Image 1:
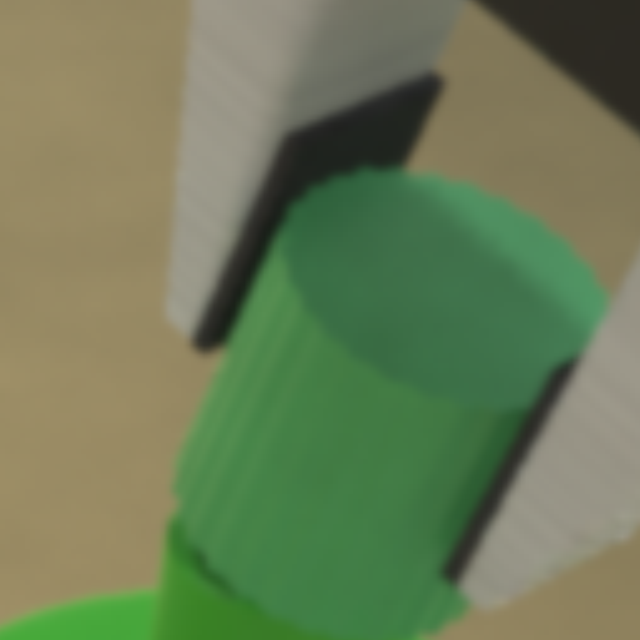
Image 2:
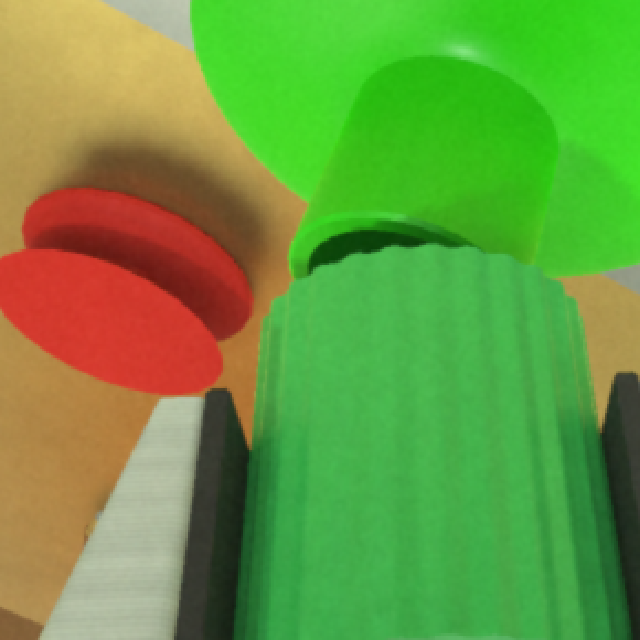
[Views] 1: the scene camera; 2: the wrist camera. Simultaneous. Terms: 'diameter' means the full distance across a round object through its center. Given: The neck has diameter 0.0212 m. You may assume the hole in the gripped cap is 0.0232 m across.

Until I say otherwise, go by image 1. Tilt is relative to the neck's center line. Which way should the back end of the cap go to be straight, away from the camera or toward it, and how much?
Away from the camera, 11 degrees.

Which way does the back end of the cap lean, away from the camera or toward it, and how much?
Toward the camera, 11 degrees.

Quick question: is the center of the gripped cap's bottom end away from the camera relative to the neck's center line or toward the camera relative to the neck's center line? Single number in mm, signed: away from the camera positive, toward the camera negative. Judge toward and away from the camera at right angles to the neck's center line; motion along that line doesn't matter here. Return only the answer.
-1.6

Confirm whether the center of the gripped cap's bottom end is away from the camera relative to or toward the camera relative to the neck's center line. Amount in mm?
toward, 1.6 mm

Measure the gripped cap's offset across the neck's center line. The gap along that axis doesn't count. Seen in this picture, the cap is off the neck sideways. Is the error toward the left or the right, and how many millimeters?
Toward the right, 2.5 mm
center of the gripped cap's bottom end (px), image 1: (329, 519)
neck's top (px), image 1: (293, 544)
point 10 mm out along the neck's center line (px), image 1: (311, 443)
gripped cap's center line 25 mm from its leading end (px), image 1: (439, 304)
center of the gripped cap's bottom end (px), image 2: (422, 338)
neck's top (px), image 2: (402, 294)
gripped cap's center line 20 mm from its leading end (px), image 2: (430, 587)
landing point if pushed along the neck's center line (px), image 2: (434, 300)
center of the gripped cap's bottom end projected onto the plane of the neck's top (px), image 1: (322, 559)
